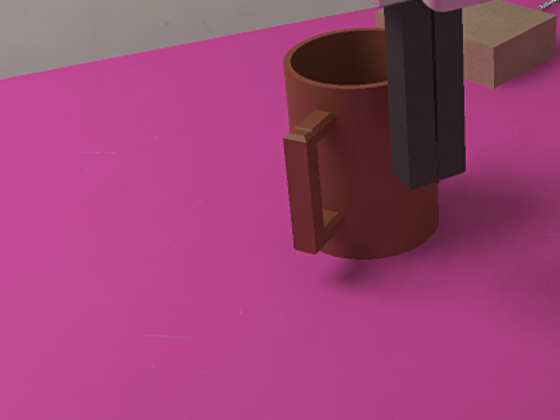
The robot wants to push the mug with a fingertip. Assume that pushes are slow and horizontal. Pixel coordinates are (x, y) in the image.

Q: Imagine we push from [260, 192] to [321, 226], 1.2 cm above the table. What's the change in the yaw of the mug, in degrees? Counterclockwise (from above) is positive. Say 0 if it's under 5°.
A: 24
